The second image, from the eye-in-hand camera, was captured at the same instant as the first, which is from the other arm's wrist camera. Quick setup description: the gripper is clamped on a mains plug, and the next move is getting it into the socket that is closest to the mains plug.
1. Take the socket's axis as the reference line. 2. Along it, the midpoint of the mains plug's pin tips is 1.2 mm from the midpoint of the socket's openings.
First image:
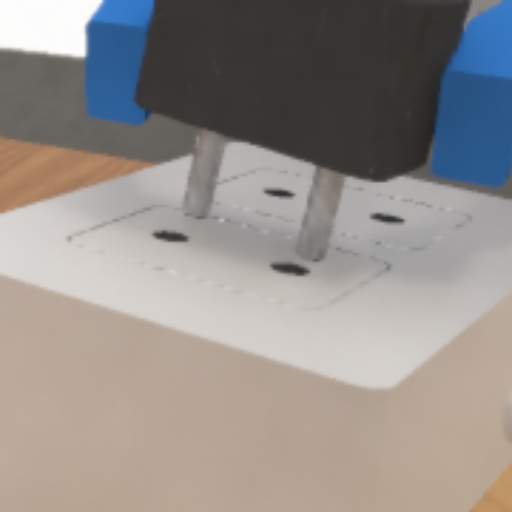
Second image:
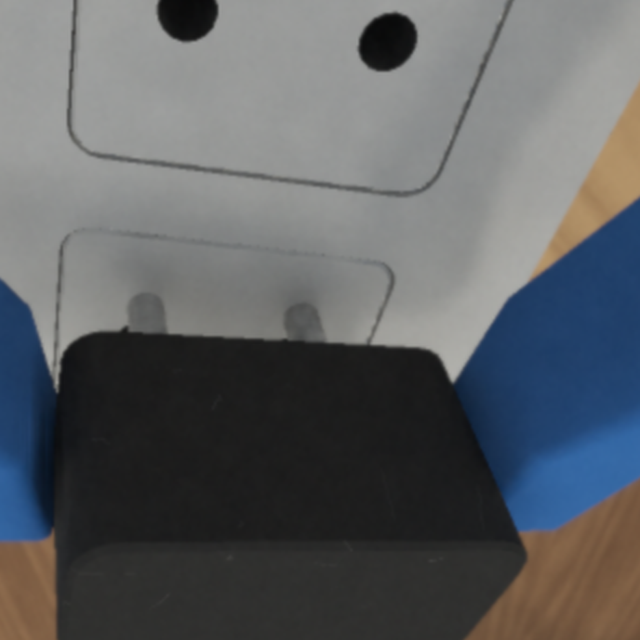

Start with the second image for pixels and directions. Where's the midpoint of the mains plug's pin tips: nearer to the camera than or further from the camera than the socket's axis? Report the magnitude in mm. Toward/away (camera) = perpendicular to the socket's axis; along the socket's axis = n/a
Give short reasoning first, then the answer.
The second image: leading end at (223, 309), socket at (213, 347)
The first image: leading end at (250, 235), socket at (228, 252)
Let g be the gap along the axis, d the offset away from the second image's camera, and s the offset to the right in the second image
s ≈ 1.7 mm
In the second image it looks -4.4 mm out along the axis: 0.68 g + 0.73 d - 0.01 s = -4.4
In the first image it looks 3.0 mm out along the axis: 0.96 g - 0.28 d - 0.05 s = 3.0
Solving: g = 1.1 mm, d = -7.1 mm
Answer: 7.1 mm nearer

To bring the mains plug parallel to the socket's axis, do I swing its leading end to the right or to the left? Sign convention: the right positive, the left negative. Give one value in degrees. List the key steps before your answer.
Leading end at (223, 309)
30 mm back along its center line: (269, 514)
If it were straight, that would be at (241, 513)
The difference has a component of 27.7 px to the right
At about 10.4 px/mm, that's 27.7 / 10.4 = 2.7 mm
Its back end leans asin(2.7 / 30) = 5° that way, so its leading end points to the left
Answer: +5

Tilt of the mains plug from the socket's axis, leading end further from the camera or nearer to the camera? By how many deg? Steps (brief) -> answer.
Leading end at (223, 309)
30 mm back along its center line: (269, 514)
If it were straight, that would be at (241, 513)
The difference has a component of 4.1 px further from the camera
At about 6.18 px/mm, that's 4.1 / 6.18 = 0.7 mm
Its back end leans asin(0.7 / 30) = 1° that way, so its leading end points nearer to the camera
Answer: 1° nearer

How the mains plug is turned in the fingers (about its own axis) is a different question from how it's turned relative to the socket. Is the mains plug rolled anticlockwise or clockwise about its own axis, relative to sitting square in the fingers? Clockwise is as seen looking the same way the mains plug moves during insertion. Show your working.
Across its leading end, its midline runs from (126, 303) to (315, 315)
Square in the fingers, that would run from (126, 317) to (319, 302)
So it's rolled about 10° clockwise
Answer: clockwise

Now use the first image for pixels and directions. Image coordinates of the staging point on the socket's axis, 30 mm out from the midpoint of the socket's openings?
(257, 49)

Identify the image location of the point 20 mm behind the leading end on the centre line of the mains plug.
(281, 107)

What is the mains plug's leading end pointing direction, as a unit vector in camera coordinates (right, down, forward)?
[-0.15, 0.94, 0.31]

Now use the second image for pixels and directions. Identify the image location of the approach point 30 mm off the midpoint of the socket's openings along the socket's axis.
(227, 546)

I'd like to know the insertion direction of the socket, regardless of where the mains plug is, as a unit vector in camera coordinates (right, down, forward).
[-0.04, -0.75, 0.66]

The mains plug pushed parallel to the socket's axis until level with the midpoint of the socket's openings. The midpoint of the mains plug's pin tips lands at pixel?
(223, 303)

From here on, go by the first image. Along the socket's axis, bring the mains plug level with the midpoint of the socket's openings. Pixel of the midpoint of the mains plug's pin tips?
(249, 242)

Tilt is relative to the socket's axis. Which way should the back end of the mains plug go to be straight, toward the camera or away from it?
Away from the camera, by 2°.

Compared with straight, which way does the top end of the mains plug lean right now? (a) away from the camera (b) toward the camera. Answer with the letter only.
b

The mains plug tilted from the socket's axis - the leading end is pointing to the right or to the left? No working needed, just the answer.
left
